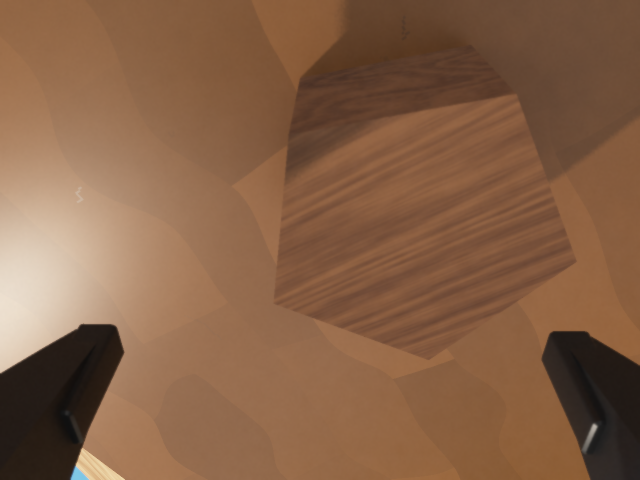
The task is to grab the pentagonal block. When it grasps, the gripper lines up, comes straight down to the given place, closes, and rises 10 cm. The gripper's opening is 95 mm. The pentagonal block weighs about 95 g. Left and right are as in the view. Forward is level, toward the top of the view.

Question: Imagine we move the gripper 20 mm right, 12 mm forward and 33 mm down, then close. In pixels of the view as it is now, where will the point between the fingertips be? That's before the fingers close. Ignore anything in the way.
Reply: (409, 221)

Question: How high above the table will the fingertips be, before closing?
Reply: 28 mm

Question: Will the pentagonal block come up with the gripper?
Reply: Yes

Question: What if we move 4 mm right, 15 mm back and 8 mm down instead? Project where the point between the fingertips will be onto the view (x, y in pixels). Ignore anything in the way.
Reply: (347, 365)

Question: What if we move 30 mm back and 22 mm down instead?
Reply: (330, 364)

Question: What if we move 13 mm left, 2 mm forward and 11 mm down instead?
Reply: (277, 303)
